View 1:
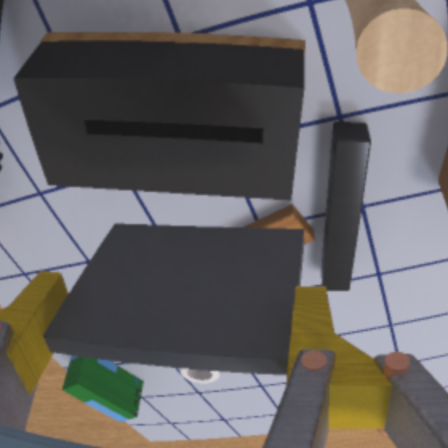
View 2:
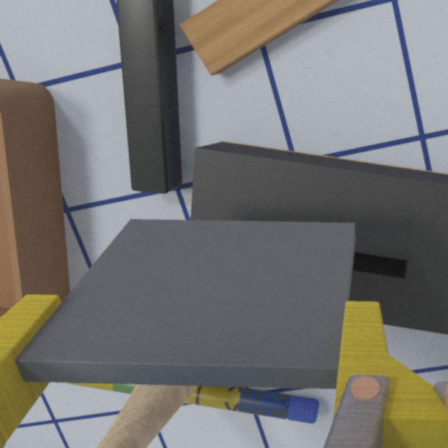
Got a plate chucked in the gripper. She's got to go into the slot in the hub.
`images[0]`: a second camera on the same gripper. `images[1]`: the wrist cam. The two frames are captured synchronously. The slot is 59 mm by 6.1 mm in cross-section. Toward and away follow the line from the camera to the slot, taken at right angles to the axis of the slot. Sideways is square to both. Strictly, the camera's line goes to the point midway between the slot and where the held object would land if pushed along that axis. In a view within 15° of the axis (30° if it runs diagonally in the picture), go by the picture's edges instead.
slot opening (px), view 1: [170, 131]
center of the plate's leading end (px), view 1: [206, 233]
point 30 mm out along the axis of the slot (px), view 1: [151, 200]
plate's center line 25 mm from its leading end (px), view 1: [185, 287]
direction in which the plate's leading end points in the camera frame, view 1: [0.02, -0.48, 0.88]
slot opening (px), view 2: [314, 255]
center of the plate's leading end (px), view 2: [243, 229]
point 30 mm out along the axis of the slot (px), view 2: [293, 288]
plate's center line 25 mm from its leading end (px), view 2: [217, 289]
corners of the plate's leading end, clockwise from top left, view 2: [130, 218], [355, 222], [355, 240], [135, 236]
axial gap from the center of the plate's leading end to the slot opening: 29.5 mm
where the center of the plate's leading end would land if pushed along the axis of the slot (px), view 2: [273, 206]
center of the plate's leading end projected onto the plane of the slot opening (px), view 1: [217, 165]

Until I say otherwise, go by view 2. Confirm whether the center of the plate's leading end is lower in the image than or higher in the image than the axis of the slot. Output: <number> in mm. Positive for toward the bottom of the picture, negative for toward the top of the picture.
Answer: -15.7

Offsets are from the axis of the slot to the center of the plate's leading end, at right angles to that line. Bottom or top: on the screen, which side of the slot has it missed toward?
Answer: top

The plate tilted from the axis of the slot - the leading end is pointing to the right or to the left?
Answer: left

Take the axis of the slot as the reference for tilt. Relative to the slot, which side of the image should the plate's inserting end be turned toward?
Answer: Right

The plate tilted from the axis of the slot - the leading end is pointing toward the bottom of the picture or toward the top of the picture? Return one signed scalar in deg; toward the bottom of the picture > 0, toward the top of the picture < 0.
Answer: -18

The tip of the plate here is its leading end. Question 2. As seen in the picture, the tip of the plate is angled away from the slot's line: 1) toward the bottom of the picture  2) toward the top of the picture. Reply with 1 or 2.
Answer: 2

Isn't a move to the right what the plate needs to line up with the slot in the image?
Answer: Yes

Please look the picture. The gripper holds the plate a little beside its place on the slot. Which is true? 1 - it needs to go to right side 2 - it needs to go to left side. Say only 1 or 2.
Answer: 1

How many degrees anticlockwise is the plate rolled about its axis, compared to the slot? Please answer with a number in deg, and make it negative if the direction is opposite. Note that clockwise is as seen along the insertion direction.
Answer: 6

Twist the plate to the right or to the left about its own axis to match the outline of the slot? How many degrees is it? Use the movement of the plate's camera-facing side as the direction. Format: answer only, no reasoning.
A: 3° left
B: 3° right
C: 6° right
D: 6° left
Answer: C

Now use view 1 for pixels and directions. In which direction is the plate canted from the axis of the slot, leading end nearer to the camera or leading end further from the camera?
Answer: further

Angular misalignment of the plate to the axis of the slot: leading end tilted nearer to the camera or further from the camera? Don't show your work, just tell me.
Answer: further
